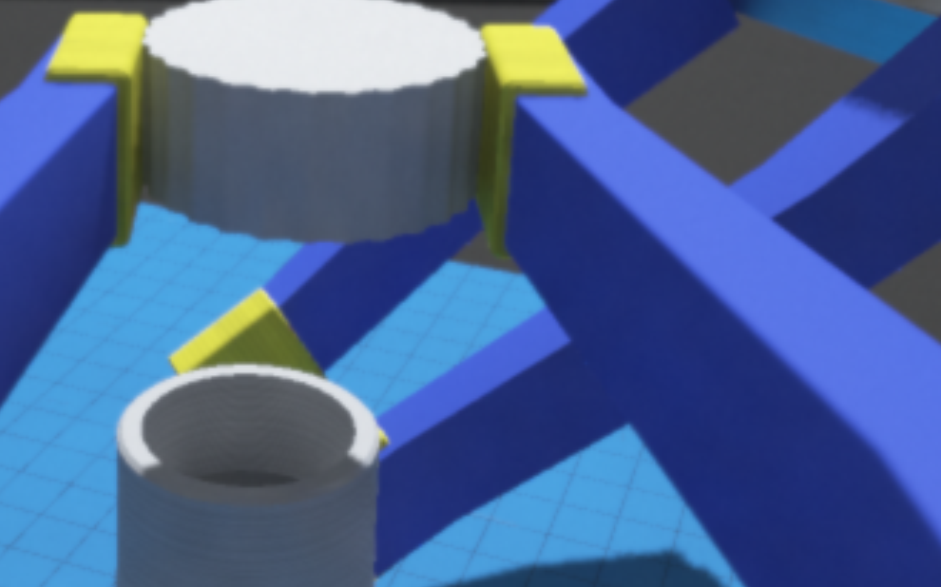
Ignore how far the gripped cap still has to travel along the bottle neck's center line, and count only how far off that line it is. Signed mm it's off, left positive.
-6 mm
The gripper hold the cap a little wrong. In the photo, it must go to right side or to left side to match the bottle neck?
Left side
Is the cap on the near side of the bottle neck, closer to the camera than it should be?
Yes
